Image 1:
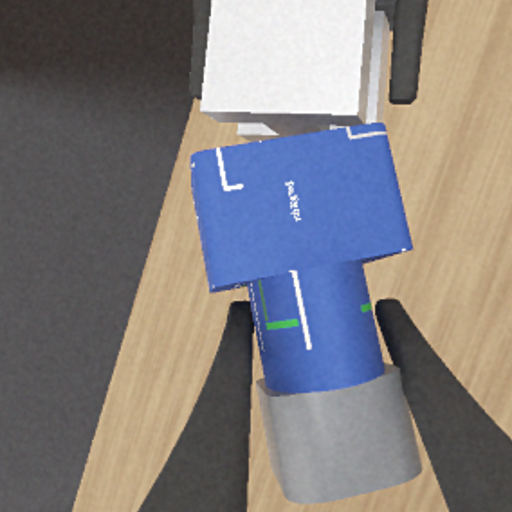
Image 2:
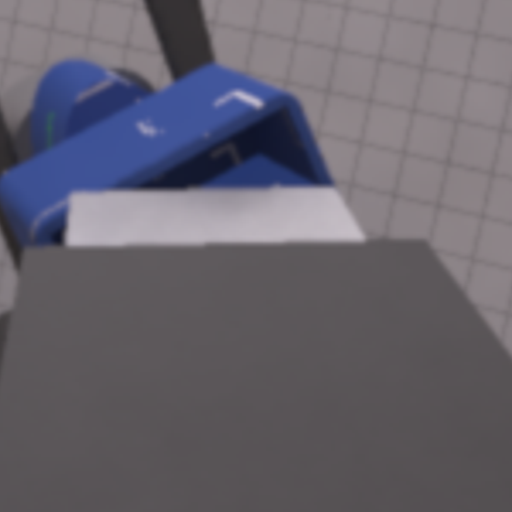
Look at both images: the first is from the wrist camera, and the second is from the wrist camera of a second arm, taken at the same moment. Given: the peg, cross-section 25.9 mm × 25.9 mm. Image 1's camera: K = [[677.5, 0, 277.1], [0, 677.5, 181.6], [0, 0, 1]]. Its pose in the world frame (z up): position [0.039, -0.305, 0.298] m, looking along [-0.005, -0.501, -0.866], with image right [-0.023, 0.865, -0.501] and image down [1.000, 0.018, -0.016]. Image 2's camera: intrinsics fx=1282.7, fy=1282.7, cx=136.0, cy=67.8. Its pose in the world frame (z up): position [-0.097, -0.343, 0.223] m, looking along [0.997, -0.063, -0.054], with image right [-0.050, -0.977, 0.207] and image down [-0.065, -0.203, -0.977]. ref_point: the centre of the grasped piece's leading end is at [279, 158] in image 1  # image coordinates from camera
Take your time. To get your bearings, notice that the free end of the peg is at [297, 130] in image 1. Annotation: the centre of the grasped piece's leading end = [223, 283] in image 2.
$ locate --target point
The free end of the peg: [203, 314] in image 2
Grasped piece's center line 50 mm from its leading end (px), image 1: [338, 455]
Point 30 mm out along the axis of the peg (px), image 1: [281, 303]
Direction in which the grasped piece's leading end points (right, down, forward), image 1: [-0.19, -0.97, 0.17]
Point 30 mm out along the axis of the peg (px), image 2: [185, 220]
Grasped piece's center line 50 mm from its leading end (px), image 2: [93, 174]
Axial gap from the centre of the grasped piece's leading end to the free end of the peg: 5 mm
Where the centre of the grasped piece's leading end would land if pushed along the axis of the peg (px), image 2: [228, 302]
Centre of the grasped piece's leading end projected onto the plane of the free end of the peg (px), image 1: [281, 128]
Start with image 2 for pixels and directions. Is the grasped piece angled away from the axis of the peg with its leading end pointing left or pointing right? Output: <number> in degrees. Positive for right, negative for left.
+16.4
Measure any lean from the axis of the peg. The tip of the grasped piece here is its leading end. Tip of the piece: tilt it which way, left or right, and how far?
16.4° to the left
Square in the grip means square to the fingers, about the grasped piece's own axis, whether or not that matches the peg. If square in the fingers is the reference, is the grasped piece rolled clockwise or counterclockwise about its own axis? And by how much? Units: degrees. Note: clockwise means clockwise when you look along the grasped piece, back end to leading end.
Clockwise, 5.9 degrees
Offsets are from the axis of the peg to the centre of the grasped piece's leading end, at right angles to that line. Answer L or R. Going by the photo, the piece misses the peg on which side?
R
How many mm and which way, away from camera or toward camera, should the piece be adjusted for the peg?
1 mm away from the camera.
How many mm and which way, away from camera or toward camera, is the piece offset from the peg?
1 mm toward the camera.
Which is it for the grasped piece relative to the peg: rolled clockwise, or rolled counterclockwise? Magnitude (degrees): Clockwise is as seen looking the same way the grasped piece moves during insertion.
Clockwise, 23.5 degrees
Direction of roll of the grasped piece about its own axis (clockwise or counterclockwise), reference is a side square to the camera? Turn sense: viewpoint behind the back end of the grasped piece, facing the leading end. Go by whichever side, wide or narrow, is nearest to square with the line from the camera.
Counterclockwise
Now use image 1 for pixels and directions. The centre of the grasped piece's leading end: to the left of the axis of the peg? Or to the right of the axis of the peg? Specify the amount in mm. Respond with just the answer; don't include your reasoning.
Left, 3 mm
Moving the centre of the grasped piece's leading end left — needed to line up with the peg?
No
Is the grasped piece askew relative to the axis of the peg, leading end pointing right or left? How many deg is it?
Left, 16.2 degrees
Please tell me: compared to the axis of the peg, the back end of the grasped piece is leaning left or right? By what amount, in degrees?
Right, 16.2 degrees
